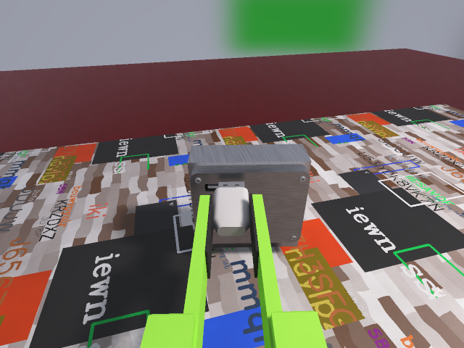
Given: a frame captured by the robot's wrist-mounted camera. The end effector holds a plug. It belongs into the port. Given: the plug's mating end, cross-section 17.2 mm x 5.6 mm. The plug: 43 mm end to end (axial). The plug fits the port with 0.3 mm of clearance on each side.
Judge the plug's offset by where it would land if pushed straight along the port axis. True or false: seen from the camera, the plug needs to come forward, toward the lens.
False
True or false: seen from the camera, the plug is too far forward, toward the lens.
True
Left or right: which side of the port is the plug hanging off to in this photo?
right
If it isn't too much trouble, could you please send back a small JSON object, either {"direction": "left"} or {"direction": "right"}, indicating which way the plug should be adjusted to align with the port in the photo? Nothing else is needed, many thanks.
{"direction": "left"}
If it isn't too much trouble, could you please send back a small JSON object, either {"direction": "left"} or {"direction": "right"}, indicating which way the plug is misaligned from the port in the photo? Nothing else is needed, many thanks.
{"direction": "right"}
